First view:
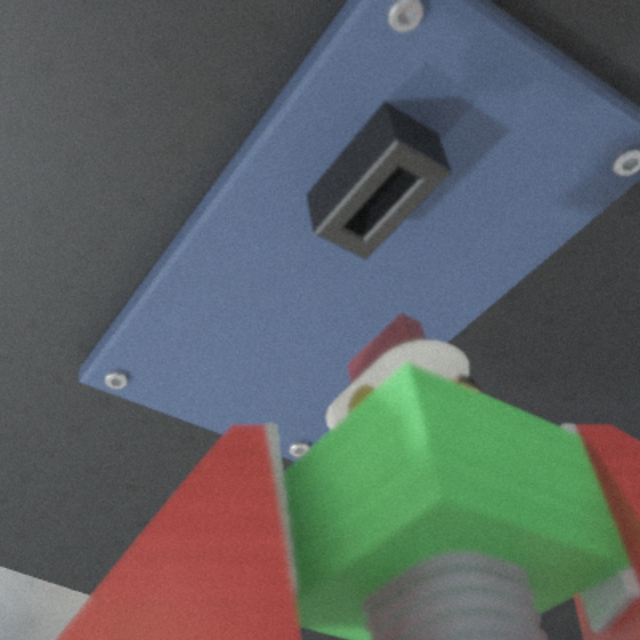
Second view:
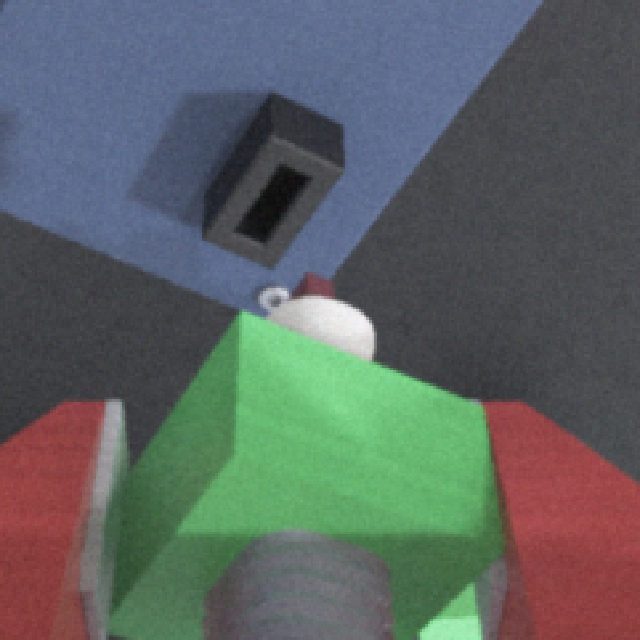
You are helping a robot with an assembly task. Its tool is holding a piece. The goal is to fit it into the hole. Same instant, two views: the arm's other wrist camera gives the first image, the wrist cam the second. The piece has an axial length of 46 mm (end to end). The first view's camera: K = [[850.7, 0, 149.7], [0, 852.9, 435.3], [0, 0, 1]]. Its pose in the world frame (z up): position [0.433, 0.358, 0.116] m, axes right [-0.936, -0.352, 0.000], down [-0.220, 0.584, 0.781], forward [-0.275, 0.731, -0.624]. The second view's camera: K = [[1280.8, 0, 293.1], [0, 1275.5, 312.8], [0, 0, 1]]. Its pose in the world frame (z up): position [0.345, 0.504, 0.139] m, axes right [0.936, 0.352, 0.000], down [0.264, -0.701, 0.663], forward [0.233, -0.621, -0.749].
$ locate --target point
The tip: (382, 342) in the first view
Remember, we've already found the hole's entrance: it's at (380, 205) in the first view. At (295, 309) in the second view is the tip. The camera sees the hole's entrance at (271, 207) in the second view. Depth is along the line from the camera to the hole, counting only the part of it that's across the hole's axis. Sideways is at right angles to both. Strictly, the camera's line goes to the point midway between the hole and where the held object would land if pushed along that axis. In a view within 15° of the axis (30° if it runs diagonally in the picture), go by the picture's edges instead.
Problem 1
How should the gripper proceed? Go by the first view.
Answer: Shift the piece 4.2 mm right and 2.7 mm to the near side. Then guide it straight in.
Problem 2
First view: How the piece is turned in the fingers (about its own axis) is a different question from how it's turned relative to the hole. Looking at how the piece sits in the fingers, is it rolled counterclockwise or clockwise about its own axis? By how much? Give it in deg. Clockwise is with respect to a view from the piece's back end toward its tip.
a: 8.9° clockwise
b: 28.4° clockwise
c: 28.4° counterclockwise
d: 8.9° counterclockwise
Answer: b
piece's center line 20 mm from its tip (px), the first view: (412, 467)
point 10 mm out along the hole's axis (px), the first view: (393, 250)
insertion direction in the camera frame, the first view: [0.00, -0.78, 0.62]
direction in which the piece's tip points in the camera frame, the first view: [0.00, -0.78, 0.62]
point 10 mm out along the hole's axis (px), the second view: (270, 259)
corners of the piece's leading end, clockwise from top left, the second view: (307, 271), (331, 281), (284, 344), (261, 335)
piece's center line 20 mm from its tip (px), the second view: (295, 449)
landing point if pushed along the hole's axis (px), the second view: (295, 179)
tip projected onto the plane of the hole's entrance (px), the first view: (355, 228)
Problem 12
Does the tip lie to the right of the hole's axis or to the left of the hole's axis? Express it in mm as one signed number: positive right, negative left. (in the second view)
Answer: 2.8
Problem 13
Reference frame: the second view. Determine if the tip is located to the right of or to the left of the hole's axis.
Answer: right
